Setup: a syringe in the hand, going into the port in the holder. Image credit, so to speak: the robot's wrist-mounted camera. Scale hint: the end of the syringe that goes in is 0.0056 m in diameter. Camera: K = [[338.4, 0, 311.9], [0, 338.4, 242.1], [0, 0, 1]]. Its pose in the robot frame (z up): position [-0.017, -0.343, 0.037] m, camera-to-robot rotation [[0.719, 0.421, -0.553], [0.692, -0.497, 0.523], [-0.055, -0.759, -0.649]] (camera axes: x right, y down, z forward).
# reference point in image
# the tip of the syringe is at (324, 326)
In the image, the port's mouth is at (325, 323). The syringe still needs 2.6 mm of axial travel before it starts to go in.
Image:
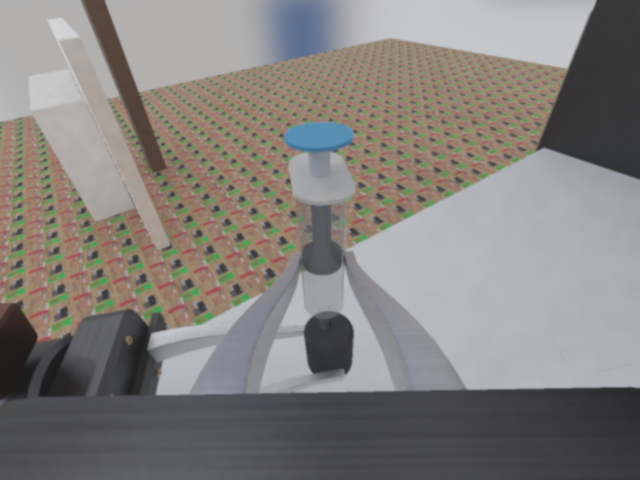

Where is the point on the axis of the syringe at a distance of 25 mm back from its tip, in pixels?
(323, 294)
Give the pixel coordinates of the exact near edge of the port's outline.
(326, 327)
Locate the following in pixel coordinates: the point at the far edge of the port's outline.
(325, 318)
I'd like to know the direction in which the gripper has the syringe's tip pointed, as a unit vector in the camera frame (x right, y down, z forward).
[0.04, 0.78, 0.62]
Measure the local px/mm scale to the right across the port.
1.8
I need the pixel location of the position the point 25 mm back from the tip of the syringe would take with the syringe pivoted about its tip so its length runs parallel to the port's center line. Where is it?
(322, 297)
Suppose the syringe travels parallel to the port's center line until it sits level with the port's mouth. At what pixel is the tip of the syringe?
(324, 328)
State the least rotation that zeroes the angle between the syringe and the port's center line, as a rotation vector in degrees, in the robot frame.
[4, 3, 0]
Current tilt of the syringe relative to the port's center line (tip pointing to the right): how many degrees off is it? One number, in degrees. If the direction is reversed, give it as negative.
-1
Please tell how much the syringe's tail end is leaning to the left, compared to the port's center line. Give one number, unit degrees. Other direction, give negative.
-1
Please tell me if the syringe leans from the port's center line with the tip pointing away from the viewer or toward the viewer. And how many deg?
5° toward
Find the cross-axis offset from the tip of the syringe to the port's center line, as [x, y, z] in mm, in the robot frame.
[-1.9, 3.1, 0.1]
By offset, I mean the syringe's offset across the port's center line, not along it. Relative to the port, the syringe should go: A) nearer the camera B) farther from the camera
B
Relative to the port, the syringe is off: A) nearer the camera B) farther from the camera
A
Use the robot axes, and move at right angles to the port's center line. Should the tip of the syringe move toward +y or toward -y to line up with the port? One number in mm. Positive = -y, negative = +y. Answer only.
-3.1
